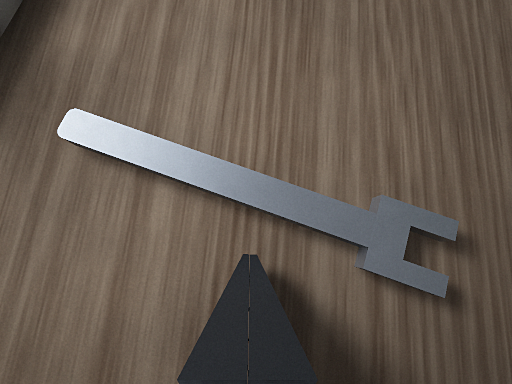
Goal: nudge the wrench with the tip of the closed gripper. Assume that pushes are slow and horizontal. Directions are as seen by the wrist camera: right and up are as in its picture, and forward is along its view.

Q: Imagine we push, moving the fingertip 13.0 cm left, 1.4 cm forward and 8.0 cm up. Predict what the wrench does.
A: It slides along with almost no turn.
